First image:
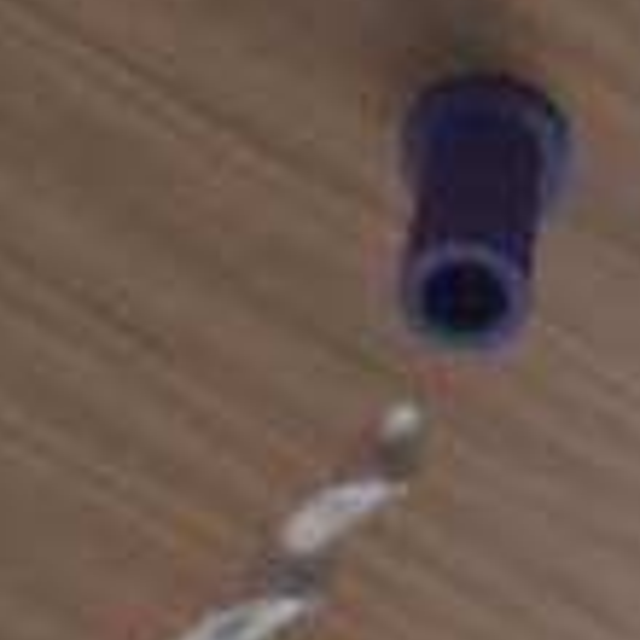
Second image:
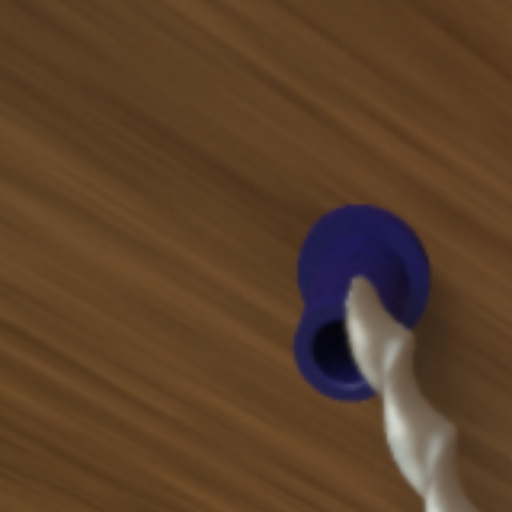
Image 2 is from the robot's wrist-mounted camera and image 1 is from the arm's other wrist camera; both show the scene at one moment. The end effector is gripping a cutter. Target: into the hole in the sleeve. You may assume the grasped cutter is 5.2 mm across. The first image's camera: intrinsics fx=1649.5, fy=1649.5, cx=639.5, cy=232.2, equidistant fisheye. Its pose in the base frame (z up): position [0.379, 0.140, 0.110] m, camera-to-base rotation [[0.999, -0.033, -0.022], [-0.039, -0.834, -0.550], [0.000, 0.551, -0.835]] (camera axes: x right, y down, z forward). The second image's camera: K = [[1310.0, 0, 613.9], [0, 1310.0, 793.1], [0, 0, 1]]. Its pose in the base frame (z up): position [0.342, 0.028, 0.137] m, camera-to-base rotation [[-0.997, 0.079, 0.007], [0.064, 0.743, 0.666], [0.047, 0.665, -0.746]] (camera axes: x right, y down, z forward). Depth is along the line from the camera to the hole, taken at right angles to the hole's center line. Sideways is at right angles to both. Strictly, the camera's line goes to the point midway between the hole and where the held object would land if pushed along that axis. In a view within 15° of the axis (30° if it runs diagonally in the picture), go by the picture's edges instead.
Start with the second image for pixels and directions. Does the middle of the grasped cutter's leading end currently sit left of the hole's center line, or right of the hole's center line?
Right

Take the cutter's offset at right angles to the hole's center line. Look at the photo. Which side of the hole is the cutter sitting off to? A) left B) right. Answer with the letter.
B

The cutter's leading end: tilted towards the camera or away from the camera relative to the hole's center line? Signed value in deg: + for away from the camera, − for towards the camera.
-3

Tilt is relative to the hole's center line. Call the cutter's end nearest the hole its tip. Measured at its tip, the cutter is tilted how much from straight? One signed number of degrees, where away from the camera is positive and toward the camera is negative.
-3°

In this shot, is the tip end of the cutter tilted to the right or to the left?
It's tilted to the left.

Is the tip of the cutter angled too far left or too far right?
Too far left

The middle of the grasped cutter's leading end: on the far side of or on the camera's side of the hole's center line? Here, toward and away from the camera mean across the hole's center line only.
Camera's side

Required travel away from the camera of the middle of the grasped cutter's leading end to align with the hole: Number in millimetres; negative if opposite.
7.6
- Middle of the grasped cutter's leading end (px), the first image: x=409, y=434
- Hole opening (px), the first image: x=462, y=299
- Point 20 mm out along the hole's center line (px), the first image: x=433, y=501
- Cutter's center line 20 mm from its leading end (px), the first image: x=271, y=599
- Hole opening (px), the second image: x=344, y=354
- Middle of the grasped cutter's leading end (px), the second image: x=366, y=304
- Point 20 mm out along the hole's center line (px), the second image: x=318, y=458
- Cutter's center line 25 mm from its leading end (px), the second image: x=443, y=483
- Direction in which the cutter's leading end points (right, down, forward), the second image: [-0.33, -0.74, 0.58]
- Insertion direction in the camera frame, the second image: [-0.05, -0.66, 0.75]
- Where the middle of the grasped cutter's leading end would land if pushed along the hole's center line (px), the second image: x=373, y=277
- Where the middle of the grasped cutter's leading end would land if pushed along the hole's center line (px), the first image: x=418, y=377
